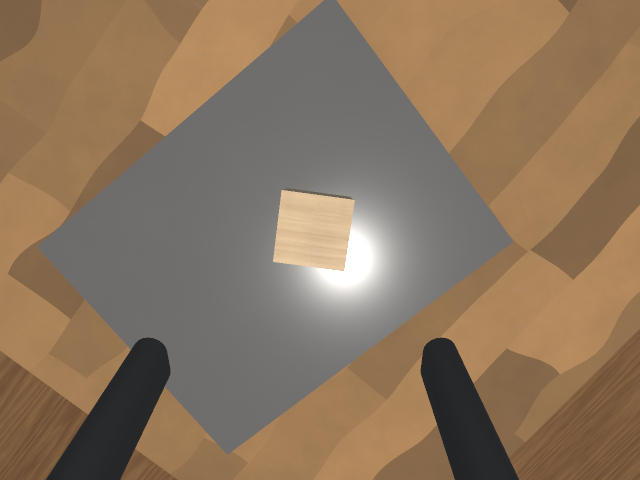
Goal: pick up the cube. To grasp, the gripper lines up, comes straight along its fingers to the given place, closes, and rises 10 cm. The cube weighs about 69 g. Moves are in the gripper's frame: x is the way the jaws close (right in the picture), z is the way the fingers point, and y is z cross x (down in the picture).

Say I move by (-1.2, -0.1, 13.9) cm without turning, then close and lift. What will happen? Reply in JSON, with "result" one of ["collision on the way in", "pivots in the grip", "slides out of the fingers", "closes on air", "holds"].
{"result": "holds"}

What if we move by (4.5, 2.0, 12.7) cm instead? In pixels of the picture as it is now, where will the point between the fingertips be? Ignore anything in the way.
(368, 262)

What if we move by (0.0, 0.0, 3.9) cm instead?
(299, 306)
